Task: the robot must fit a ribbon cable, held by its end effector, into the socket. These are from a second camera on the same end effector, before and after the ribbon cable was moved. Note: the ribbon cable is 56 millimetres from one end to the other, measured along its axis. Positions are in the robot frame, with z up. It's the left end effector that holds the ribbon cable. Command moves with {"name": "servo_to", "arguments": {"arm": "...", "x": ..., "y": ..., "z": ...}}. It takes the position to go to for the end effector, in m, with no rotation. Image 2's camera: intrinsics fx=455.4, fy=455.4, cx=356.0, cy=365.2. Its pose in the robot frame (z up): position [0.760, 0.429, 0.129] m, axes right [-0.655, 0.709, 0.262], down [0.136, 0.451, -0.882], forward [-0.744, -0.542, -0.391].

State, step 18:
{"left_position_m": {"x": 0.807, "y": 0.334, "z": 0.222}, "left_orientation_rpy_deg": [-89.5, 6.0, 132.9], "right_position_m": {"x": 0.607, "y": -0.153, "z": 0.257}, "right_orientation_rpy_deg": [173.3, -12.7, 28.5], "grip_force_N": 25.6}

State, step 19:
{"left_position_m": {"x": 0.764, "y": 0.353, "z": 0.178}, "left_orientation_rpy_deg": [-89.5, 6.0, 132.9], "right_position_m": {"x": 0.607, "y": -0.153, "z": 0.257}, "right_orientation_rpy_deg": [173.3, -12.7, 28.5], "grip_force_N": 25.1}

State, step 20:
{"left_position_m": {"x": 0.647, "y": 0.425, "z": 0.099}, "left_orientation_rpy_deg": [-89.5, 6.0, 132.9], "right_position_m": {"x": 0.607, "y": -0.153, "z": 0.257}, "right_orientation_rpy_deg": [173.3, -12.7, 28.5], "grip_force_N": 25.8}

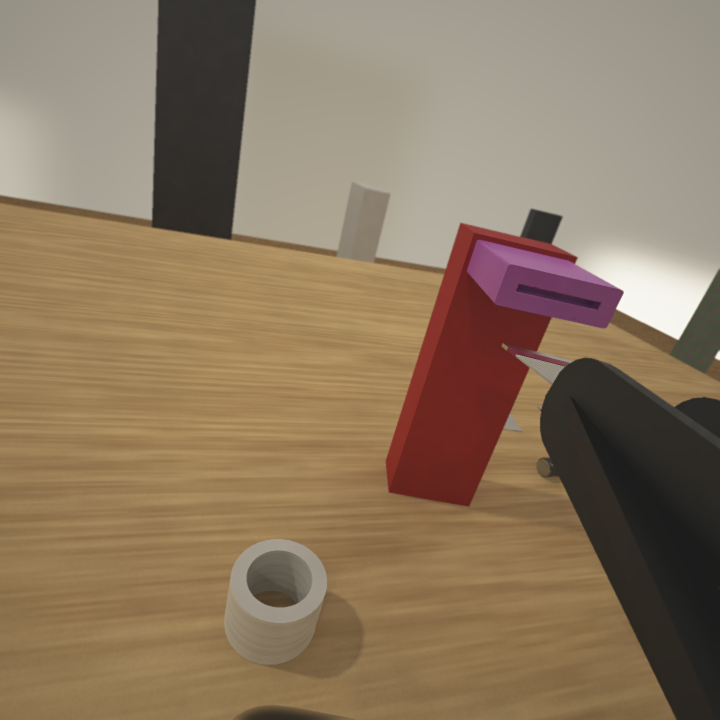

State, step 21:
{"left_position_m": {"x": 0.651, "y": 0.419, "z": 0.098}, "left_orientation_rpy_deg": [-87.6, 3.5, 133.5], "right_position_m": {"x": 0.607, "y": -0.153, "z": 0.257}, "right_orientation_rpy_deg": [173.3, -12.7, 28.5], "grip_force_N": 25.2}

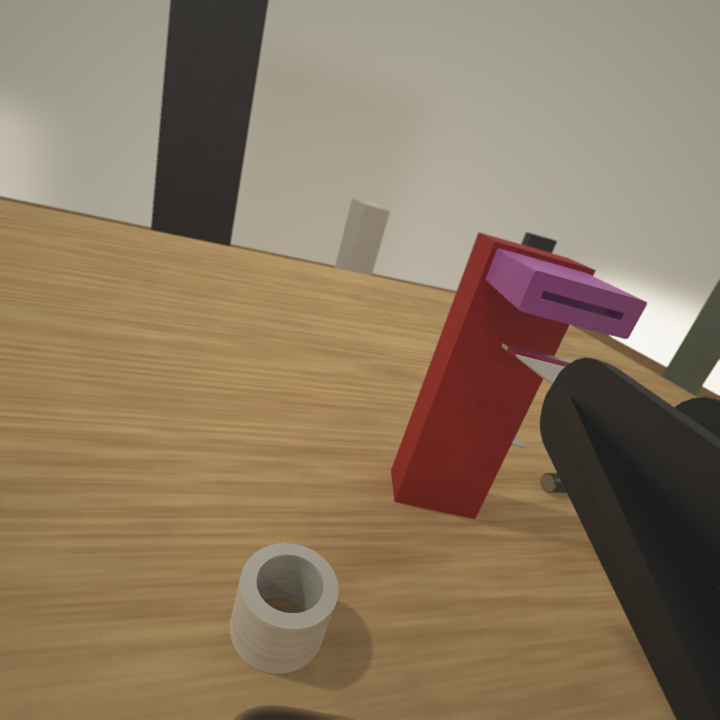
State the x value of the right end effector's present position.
0.607

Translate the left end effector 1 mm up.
{"name": "servo_to", "arguments": {"arm": "left", "x": 0.651, "y": 0.419, "z": 0.099}}

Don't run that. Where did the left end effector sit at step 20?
{"x": 0.647, "y": 0.425, "z": 0.099}
